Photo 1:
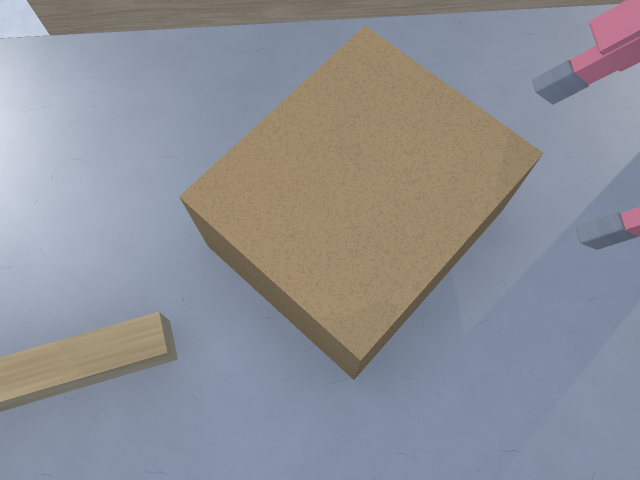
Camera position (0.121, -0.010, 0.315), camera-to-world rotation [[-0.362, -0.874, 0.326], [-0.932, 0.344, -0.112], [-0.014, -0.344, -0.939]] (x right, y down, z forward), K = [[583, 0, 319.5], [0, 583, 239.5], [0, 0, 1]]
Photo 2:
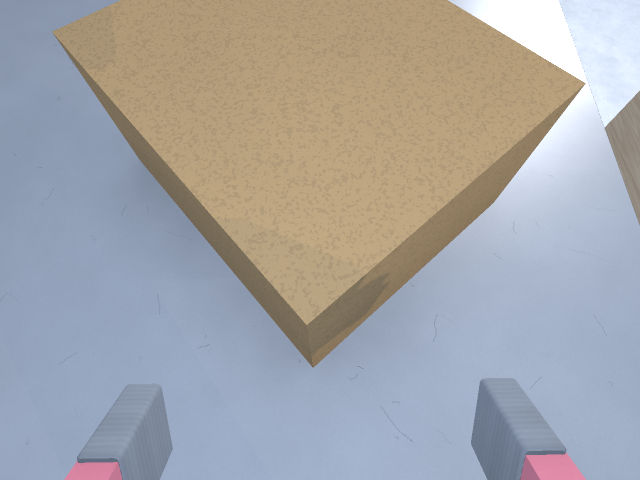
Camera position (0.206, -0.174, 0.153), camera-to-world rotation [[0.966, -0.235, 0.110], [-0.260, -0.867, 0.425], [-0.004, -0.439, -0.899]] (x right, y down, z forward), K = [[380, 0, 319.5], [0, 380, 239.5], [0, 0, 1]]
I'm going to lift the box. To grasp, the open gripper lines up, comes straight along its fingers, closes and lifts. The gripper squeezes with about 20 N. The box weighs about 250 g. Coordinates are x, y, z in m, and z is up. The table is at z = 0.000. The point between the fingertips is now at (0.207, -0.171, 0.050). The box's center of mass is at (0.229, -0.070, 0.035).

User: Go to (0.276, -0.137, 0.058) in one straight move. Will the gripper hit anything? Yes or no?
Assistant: Yes
